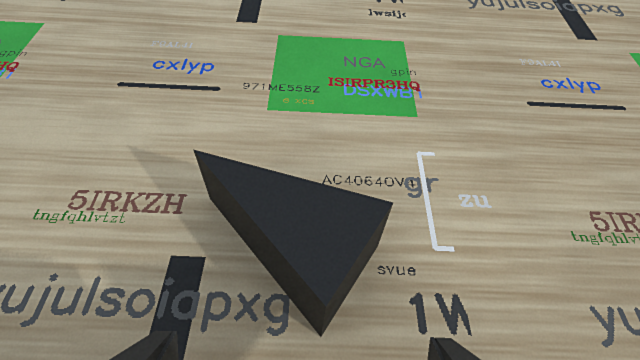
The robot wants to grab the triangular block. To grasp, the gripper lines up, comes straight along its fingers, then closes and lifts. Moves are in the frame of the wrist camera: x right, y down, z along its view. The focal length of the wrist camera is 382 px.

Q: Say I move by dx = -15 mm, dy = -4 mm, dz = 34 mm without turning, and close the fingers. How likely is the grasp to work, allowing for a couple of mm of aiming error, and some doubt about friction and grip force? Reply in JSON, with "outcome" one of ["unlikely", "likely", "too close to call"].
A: {"outcome": "too close to call"}
